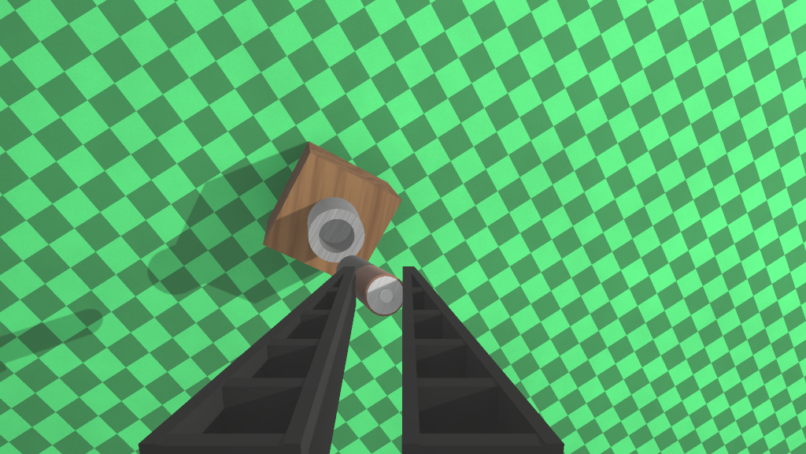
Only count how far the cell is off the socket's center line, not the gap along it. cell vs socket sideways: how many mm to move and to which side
2.1 mm, left
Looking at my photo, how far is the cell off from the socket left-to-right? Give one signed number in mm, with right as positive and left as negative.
+2.1 mm
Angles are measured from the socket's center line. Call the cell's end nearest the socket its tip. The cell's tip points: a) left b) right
a
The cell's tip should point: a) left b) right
b
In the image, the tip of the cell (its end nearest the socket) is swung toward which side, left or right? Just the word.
left
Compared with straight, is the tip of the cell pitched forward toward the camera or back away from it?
The tip is pitched back away from the camera.
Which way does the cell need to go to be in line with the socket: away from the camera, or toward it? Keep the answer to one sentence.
It needs to go toward the camera.
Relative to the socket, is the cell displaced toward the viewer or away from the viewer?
Away from the viewer
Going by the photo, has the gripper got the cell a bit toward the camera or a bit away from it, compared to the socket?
A bit away from the camera, 3.7 mm.
